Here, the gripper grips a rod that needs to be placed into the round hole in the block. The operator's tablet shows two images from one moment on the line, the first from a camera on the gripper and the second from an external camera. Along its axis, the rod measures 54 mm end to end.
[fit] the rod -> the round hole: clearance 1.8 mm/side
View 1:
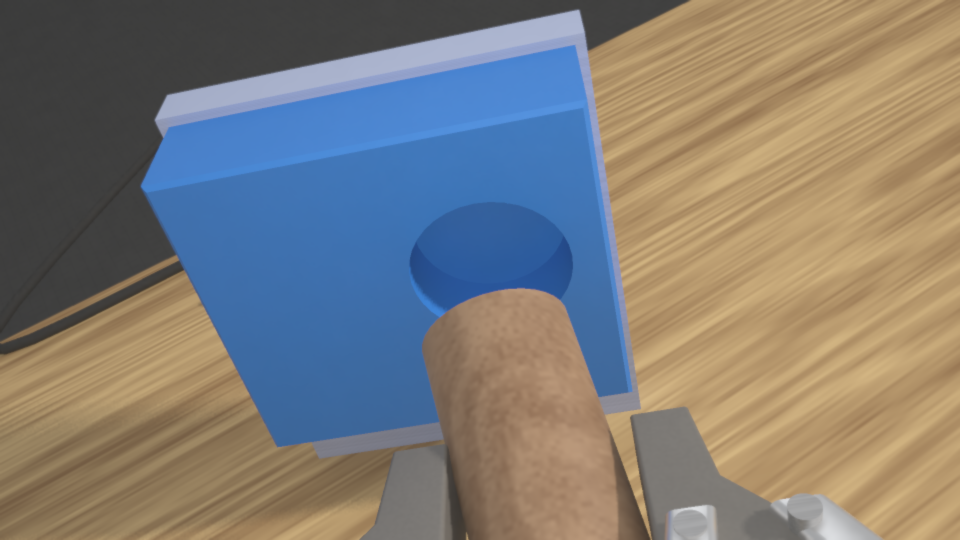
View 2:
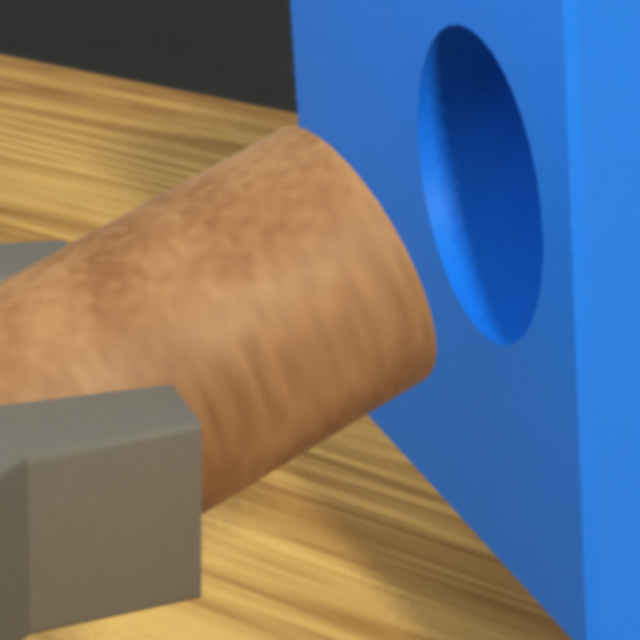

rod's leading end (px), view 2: (350, 254)
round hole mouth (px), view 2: (476, 184)
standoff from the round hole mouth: 13 mm
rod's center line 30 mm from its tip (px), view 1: (541, 486)

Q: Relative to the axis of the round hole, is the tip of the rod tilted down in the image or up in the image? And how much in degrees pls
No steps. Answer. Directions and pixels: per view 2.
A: up, 18°

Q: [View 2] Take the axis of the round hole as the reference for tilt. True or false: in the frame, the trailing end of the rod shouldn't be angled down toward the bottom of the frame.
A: True
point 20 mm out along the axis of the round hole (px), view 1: (494, 342)
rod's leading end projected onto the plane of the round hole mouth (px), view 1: (493, 289)
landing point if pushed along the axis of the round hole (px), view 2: (476, 231)
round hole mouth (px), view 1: (491, 269)
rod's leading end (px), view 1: (495, 335)
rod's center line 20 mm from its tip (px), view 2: (171, 357)
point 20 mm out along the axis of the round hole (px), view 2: (276, 219)

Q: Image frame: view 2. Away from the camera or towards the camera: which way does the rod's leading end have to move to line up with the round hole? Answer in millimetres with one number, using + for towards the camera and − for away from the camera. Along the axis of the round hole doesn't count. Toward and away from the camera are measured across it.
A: 2

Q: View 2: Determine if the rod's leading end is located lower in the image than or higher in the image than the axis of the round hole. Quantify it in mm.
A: lower, 4 mm

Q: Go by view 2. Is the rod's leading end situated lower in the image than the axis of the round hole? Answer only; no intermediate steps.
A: yes

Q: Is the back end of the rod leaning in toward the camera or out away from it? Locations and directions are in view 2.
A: toward

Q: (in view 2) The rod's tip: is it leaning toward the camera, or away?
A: away
